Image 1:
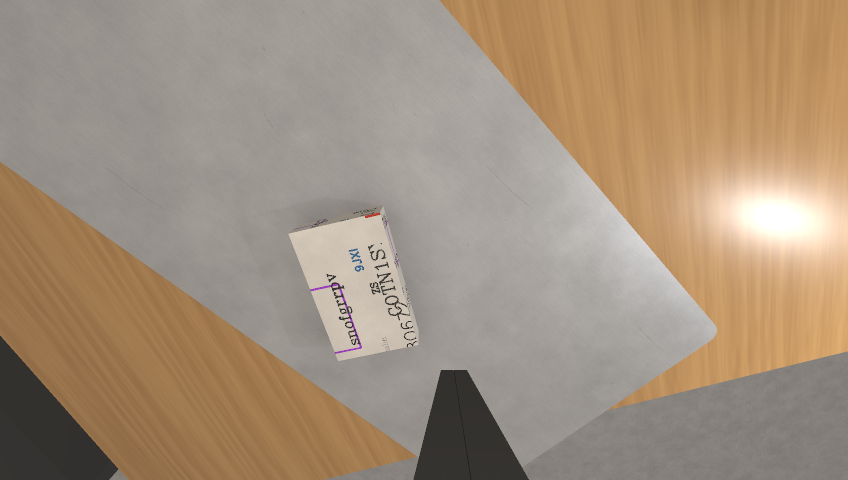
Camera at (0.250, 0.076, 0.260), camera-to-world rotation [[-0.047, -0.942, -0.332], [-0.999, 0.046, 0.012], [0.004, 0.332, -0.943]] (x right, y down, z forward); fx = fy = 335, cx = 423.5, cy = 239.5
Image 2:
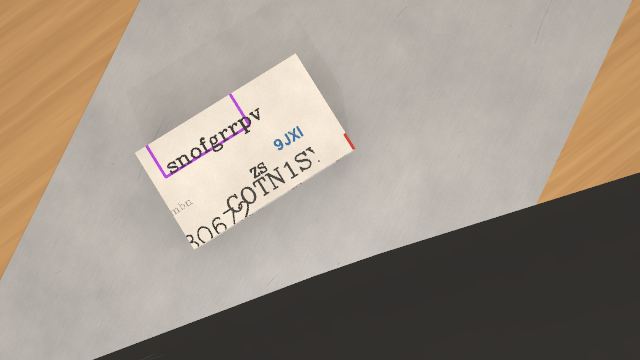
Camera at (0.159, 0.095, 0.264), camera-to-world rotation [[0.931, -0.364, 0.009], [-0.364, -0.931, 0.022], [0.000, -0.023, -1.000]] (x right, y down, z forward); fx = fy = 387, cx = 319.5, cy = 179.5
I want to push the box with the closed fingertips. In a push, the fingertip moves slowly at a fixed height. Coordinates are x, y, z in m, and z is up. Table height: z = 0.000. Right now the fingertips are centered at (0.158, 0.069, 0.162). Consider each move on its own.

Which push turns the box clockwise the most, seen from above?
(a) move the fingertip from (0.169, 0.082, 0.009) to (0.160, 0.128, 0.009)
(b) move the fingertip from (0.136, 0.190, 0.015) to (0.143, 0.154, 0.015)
(b)

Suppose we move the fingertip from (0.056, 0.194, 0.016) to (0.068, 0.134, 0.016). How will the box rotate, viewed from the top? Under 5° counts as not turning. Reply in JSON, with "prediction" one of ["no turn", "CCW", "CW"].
{"prediction": "CCW"}

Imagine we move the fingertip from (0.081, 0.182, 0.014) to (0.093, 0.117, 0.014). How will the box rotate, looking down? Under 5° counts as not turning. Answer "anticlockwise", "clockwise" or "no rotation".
anticlockwise
